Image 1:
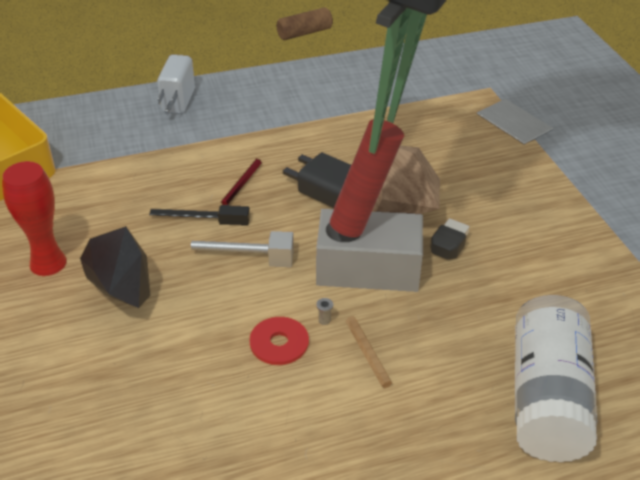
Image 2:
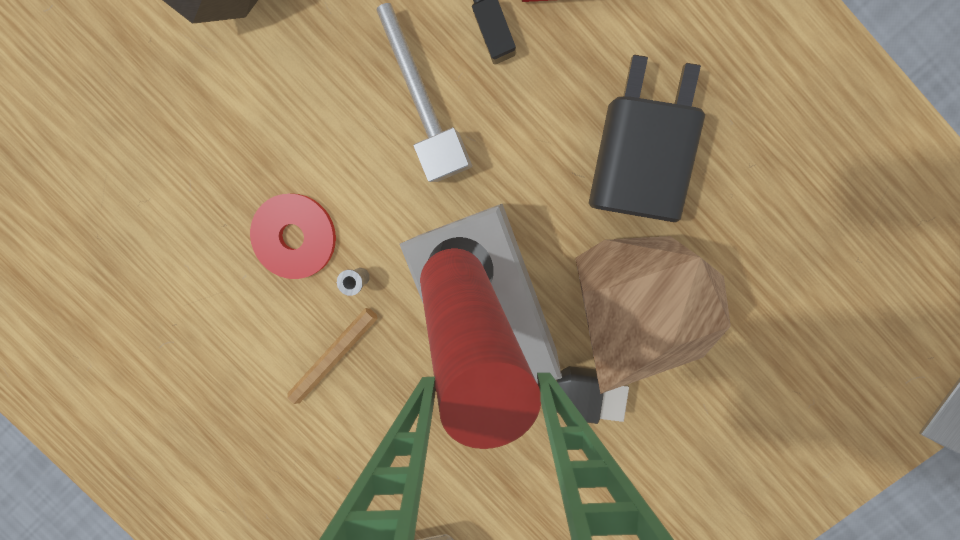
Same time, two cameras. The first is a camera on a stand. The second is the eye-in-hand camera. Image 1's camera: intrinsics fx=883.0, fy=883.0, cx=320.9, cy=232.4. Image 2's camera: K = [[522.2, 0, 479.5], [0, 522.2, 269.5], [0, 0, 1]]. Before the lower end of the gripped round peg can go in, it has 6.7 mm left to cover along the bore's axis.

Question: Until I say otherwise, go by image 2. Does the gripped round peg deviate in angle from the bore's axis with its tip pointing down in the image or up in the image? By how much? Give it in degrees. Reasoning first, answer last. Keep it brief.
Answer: Tip at [453, 279]
50 mm back along its center line: [471, 341]
If it were straight, that would be at [431, 308]
The difference has a component of 35.0 px down in the image
At about 3.16 px/mm, that's 35.0 / 3.16 = 11.1 mm
Its tail end leans asin(11.1 / 50) = 13° that way, so its tip points up in the image
So: Up, 13 degrees

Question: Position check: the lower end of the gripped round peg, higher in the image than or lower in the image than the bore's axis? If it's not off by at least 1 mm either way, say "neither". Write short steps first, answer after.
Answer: Tip at [453, 279], bore at [459, 270]
Gap along the axis ≈ 6.7 mm
Pushed straight in, it lands at [455, 276]
Its miss has a component of 6.0 px down in the image
Scale that way ≈ 2.4 px/mm
Offset = 6.0 / 2.4 = 2.5 mm
So: Lower

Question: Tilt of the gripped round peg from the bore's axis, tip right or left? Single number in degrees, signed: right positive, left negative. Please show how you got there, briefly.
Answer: Tip at [453, 279]
50 mm back along its center line: [471, 341]
If it were straight, that would be at [431, 308]
The difference has a component of 39.0 px right
At about 3.23 px/mm, that's 39.0 / 3.23 = 12.1 mm
Its tail end leans asin(12.1 / 50) = 14° that way, so its tip points left
So: -14

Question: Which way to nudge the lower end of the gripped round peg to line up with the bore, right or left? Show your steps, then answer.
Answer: Tip at [453, 279], bore at [459, 270]
Gap along the axis ≈ 6.7 mm
Pushed straight in, it lands at [455, 276]
Its miss has a component of 4.7 px left
Scale that way ≈ 2.42 px/mm
Offset = 4.7 / 2.42 = 1.9 mm
So: Right
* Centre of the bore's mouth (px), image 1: [344, 229]
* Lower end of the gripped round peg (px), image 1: [346, 225]
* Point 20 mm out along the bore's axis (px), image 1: [344, 209]
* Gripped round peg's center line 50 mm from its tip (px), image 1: [369, 169]
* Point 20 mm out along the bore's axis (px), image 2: [453, 279]
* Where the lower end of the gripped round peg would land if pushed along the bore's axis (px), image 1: [346, 232]
